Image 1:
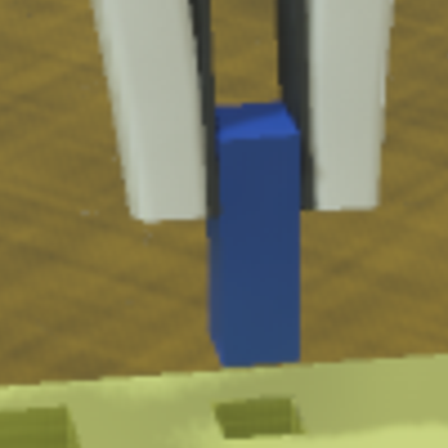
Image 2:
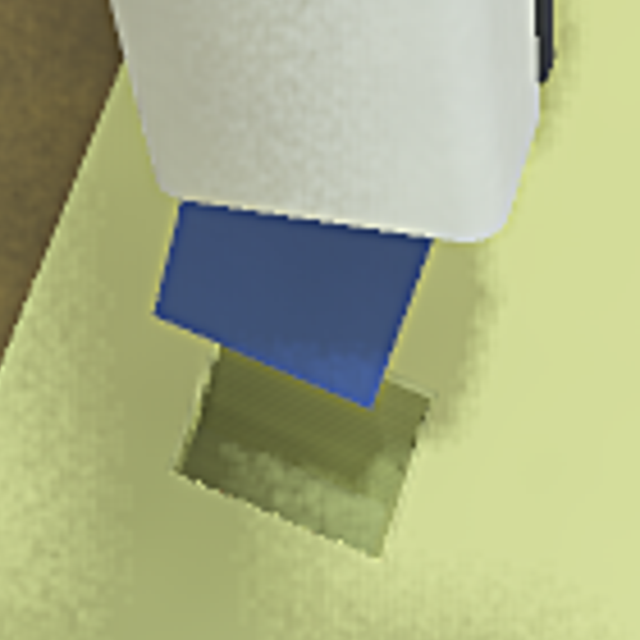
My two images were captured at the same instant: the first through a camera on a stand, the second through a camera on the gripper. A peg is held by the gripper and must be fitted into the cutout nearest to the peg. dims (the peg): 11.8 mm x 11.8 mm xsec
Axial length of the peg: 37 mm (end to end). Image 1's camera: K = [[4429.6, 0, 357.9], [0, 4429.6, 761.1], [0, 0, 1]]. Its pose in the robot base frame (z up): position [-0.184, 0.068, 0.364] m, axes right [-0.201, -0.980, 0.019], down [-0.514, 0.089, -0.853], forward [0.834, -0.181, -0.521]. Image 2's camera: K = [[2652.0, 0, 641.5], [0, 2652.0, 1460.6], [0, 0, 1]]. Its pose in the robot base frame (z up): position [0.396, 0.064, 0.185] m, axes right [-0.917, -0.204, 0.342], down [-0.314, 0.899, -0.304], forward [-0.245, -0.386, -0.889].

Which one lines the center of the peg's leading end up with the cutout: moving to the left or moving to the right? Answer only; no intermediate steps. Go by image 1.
Right

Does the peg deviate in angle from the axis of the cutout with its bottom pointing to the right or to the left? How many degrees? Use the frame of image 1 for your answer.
Right, 1°

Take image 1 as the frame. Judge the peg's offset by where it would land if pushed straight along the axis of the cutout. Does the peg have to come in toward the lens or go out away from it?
in

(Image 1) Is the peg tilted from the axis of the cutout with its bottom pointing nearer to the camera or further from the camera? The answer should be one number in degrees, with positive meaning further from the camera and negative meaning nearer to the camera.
0

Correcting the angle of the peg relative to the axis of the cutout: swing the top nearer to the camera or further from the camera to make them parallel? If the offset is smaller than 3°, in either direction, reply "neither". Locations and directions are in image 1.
neither
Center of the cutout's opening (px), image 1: (258, 417)
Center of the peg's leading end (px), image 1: (254, 350)
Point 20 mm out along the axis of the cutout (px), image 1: (259, 295)
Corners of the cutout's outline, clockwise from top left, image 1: (211, 402), (290, 396), (305, 432), (225, 438)
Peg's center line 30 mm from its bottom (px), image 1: (252, 163)
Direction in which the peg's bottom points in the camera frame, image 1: [0.00, 0.86, 0.52]
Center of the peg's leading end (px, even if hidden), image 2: (289, 287)
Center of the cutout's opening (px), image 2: (306, 430)
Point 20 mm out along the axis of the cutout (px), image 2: (399, 166)
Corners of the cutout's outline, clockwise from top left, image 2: (232, 306), (432, 394), (381, 555), (174, 467)
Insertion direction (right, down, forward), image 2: [-0.34, 0.30, 0.89]
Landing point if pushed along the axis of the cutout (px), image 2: (251, 406)
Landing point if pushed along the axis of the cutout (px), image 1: (254, 407)
